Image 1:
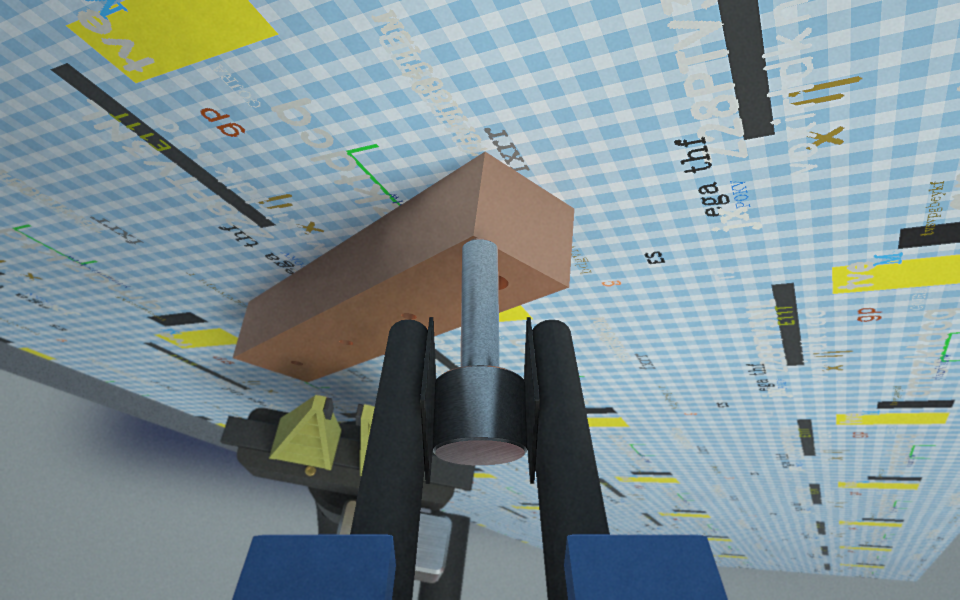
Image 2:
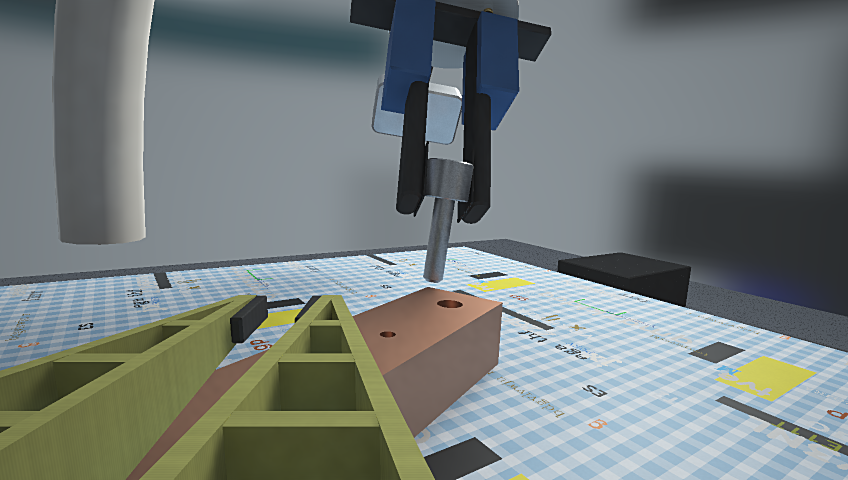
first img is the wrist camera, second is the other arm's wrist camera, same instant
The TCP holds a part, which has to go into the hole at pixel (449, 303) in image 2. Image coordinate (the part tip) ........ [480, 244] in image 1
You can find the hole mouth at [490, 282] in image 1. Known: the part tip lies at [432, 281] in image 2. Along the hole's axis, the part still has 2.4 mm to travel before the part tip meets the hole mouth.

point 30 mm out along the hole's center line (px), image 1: [478, 383]
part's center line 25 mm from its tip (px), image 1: [480, 336]
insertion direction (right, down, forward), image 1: [0.12, -0.90, 0.43]
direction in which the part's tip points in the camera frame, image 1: [0.00, -0.88, 0.48]
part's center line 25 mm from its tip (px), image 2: [441, 224]
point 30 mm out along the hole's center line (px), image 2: [454, 227]
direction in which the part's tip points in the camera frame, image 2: [-0.15, 0.98, 0.09]
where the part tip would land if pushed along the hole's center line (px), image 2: [432, 286]
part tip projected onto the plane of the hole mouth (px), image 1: [481, 236]
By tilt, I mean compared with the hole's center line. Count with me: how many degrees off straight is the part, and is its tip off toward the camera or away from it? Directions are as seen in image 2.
5 degrees, toward the camera.
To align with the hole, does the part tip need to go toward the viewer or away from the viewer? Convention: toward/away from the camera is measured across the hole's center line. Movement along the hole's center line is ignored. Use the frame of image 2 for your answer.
toward
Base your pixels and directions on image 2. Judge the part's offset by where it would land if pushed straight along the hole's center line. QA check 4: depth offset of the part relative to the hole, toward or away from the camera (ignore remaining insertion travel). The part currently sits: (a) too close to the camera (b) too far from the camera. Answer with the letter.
b
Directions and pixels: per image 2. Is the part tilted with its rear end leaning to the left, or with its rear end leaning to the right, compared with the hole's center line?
right
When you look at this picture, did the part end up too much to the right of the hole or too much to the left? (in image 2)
left
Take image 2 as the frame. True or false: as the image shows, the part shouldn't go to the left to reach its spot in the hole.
True
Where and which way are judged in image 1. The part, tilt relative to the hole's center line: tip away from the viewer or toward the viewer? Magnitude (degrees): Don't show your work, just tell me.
4° away
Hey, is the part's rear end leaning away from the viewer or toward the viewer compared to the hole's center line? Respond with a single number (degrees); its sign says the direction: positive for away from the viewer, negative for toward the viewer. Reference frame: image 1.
-4
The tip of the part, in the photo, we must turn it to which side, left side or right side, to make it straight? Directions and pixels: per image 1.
right
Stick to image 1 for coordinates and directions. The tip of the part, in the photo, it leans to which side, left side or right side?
left
